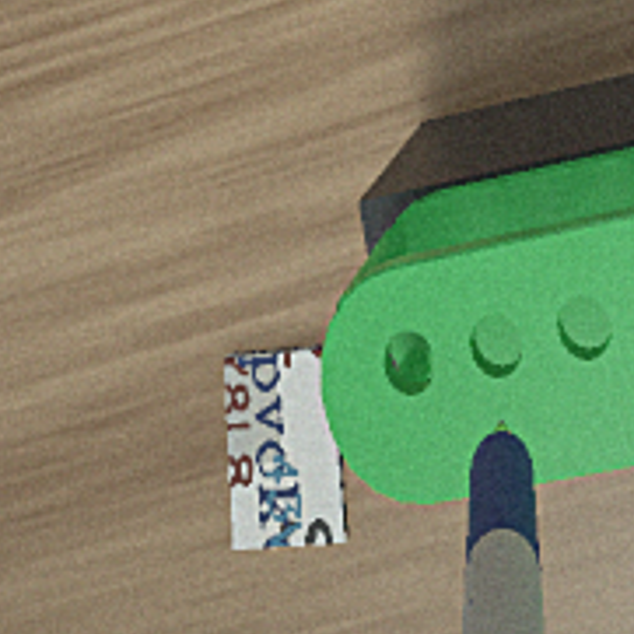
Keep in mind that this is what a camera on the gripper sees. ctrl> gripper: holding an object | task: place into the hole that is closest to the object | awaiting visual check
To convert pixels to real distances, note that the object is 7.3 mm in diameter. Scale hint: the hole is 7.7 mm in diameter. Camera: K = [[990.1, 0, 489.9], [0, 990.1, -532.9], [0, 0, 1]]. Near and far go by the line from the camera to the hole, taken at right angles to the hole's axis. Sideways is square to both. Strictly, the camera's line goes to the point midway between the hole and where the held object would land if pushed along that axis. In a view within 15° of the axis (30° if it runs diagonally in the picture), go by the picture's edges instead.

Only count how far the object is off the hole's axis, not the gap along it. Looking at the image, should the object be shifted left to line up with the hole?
Yes
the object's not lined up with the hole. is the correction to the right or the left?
to the left
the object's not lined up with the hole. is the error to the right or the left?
to the right
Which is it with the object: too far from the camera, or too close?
Too close to the camera, 2 mm.
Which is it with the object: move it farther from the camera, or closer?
Move it farther from the camera, 2 mm.
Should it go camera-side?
No.
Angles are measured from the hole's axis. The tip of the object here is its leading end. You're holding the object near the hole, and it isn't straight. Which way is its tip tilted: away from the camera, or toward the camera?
away
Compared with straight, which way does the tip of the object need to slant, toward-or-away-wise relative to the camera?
Toward the camera
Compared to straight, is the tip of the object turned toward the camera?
No
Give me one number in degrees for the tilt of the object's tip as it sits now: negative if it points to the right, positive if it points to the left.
+7°
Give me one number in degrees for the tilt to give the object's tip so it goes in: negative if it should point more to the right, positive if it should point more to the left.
-7°
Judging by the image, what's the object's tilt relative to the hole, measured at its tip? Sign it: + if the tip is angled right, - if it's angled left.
-7°
